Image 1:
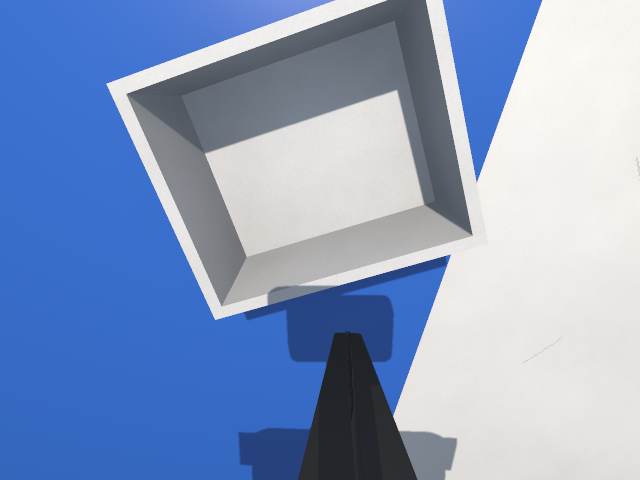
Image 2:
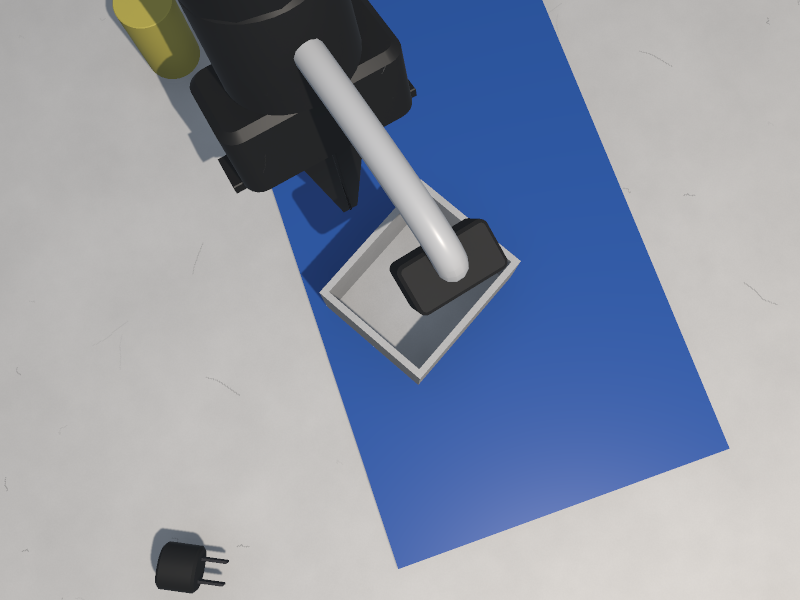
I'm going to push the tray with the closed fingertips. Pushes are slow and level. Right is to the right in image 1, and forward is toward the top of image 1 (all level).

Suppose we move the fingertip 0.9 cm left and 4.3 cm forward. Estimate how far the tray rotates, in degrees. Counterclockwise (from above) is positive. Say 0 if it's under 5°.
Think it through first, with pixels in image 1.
The push goes from (347, 338) to (322, 222).
In image 1, it goes mostly up.
The center of mass is at (312, 155). Projected to the push's height, it's at (309, 165).
The push's line passes through the center of mass.
Pushing up, through the center of mass, slides it with almost no turn.
Answer: 0

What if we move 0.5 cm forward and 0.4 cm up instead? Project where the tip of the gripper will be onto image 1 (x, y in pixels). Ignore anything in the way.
(348, 333)

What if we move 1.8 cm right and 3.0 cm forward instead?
(404, 262)

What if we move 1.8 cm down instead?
(344, 313)

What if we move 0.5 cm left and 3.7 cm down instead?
(331, 291)

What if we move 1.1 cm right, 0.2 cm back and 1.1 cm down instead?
(374, 327)

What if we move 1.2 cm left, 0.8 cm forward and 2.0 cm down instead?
(314, 292)
